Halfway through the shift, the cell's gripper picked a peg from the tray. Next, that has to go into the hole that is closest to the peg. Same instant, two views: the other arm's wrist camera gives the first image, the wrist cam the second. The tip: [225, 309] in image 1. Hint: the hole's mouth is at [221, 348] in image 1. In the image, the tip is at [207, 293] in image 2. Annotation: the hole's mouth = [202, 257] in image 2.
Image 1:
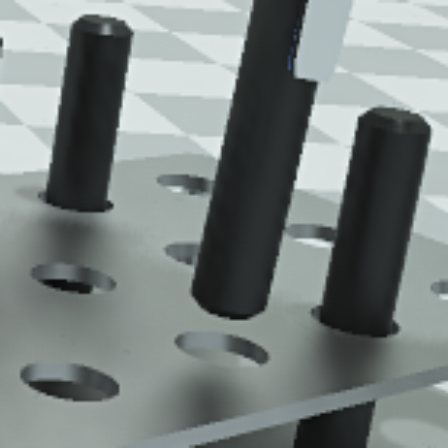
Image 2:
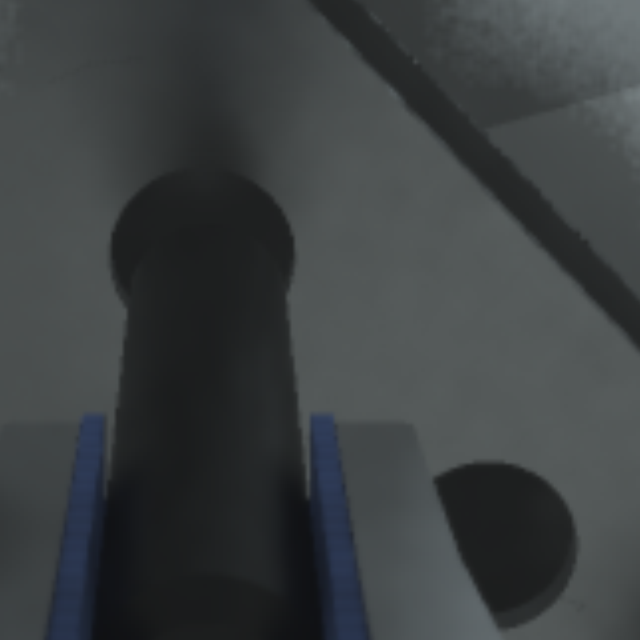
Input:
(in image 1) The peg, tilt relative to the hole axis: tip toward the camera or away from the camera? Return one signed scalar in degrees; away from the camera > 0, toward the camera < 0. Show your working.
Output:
If it were straight, the peg would be seen about 71° from end-on
It's seen about 71° from end-on
Its back end leans 71 - 71 = 0°
Answer: 0

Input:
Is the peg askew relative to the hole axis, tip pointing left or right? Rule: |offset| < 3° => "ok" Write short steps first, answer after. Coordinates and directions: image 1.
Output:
Tip at [225, 309]
30 mm back along its center line: [278, 75]
If it were straight, that would be at [268, 74]
The difference has a component of 9.7 px right
At about 8.65 px/mm, that's 9.7 / 8.65 = 1.1 mm
Its back end leans asin(1.1 / 30) = 2° that way, so its tip points left
Answer: ok

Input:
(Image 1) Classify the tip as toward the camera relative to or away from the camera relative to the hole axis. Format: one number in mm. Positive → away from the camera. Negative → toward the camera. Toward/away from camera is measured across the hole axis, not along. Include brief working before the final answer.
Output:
Image 1: tip at [225, 309], hole at [221, 348]
Image 2: tip at [207, 293], hole at [202, 257]
Let g be the gap along the axis, d the offset away from image 1's camera, and s the offset to the right in image 1
s ≈ -0.4 mm
In image 1 it looks 4.8 mm out along the axis: 0.94 g + 0.34 d = 4.8
In image 2 it looks 0.4 mm across the axis (right is positive): -0.99 d + 0.13 s = 0.4
Solving: g = 5.3 mm, d = -0.5 mm
Answer: -0.5
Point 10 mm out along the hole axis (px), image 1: [235, 273]
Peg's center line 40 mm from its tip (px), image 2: [207, 583]
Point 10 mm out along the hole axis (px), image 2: [200, 314]
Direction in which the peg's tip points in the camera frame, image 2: [0.00, -0.15, 0.99]
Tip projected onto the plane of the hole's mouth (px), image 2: [208, 264]
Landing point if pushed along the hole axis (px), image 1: [218, 349]

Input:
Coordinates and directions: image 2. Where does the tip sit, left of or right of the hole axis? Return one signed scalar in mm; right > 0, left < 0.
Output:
+0.4

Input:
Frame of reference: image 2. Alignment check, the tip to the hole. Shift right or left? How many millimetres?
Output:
Left, 0.4 mm
